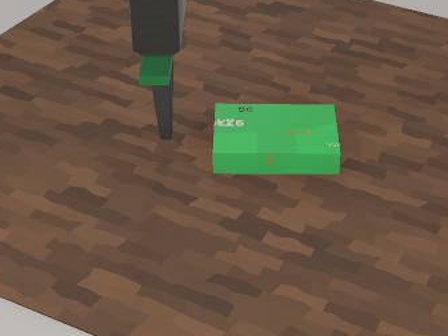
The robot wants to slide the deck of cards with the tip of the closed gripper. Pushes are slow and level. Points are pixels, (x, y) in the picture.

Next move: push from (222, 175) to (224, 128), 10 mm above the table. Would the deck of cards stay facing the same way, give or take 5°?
No.
